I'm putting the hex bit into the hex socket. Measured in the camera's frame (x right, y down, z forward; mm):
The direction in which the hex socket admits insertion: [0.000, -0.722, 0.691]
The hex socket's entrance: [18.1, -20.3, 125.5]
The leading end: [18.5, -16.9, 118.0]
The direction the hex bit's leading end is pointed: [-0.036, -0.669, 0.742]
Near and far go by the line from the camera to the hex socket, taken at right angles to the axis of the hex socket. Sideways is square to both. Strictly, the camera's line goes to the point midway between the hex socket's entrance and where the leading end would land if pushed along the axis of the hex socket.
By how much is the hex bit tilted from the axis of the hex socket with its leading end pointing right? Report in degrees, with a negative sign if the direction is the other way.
-3

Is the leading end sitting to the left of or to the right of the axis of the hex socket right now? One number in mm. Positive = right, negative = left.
+1

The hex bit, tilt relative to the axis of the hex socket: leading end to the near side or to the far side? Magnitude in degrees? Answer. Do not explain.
4° to the far side

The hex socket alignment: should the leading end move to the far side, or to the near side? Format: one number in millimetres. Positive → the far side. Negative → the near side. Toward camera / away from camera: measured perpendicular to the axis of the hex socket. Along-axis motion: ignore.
+3
